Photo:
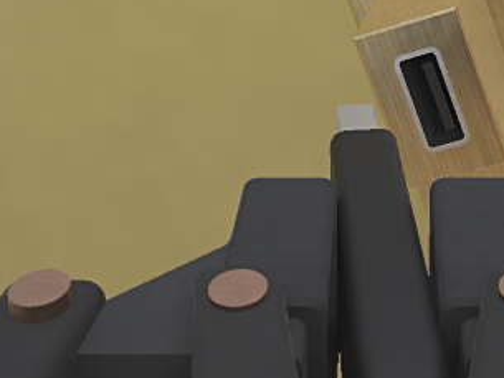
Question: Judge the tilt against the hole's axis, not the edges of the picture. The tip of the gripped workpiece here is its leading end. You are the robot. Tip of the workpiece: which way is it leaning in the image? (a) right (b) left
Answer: b
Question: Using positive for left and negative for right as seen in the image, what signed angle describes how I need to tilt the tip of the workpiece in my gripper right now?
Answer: -16°
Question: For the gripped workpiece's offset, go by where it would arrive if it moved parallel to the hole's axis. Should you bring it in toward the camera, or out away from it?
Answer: In toward the camera
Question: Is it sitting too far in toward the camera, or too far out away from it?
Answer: Too far out away from it
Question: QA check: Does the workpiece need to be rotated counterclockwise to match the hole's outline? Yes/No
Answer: Yes
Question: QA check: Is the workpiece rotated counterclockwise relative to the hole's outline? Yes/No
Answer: No
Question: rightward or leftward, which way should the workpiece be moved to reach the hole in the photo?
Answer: rightward
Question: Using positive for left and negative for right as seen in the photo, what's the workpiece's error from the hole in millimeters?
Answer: +7 mm
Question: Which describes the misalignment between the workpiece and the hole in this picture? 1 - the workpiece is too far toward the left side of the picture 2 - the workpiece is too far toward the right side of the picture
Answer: 1
